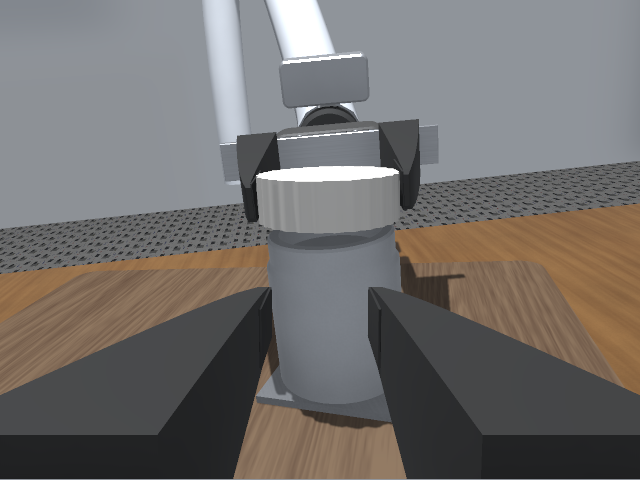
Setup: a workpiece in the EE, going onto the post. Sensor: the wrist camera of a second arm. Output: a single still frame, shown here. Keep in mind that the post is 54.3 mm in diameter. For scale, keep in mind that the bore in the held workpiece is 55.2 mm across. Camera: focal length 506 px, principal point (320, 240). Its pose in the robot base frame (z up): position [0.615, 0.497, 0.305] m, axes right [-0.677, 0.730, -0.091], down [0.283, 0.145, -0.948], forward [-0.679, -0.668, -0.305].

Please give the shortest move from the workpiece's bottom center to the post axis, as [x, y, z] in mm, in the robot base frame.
[-0.1, 0.0, 0.0]
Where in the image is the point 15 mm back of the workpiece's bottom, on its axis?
(328, 182)
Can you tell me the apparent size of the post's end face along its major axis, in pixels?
122 px
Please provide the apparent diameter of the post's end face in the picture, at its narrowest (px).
35 px
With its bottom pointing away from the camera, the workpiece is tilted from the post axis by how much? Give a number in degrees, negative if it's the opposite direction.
-4
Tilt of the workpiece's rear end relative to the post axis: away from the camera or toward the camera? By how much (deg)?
away, 4°
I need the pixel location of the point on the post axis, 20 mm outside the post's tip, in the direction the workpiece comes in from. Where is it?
(326, 183)
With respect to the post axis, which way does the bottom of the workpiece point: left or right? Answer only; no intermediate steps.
left
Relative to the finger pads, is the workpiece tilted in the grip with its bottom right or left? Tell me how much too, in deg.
left, 3°
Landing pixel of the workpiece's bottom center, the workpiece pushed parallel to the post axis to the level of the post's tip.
(330, 229)
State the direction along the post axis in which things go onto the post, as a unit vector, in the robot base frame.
[0.00, 0.00, -1.00]
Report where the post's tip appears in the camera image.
(330, 229)
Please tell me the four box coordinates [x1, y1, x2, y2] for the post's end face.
[269, 213, 391, 249]
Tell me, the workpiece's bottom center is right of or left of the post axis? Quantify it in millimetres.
left, 0.1 mm
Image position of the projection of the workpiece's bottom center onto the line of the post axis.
(329, 218)
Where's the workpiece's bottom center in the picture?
(329, 218)
